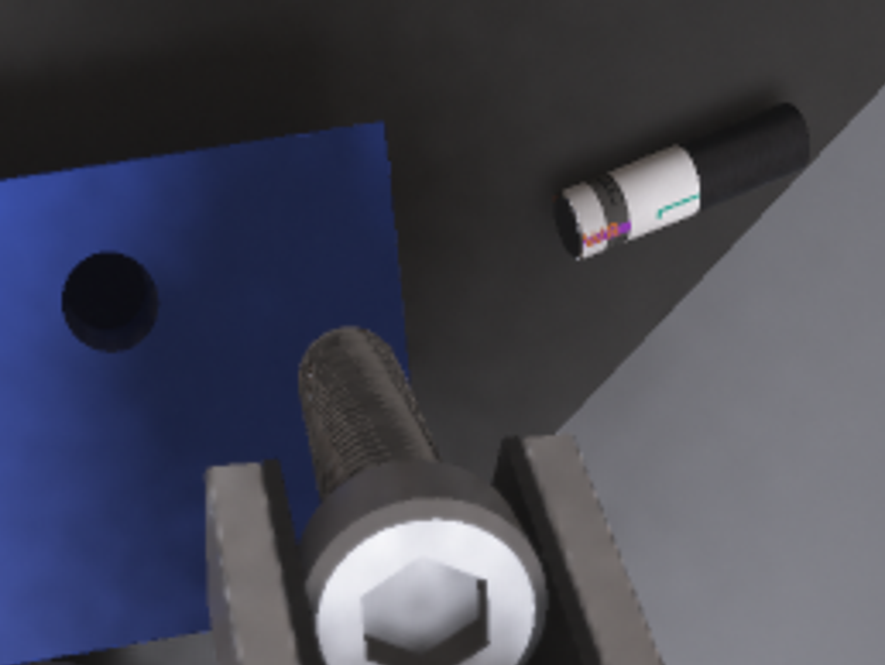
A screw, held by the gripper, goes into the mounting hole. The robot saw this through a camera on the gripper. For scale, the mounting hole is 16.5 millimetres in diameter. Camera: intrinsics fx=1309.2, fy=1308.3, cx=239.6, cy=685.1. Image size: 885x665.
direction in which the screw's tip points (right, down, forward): [-0.02, -0.49, 0.87]
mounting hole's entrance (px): [110, 302]
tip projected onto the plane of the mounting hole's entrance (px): [318, 358]
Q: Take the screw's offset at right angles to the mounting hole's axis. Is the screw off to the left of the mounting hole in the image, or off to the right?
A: It's off to the right.
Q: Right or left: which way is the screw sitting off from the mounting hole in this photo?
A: right
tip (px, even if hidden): [347, 375]
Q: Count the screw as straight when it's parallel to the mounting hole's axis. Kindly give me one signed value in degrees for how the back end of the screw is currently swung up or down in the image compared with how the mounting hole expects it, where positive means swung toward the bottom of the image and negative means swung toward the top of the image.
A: +10°
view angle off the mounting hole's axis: 3°
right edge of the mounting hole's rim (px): [158, 302]
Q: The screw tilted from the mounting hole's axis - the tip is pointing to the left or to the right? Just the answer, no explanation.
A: right
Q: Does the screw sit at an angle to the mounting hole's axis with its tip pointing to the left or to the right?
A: right
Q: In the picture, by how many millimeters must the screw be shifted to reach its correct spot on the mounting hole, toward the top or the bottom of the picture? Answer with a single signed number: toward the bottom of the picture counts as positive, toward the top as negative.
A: -9.6 mm
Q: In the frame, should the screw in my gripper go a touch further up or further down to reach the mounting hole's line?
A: up
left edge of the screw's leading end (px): [301, 374]
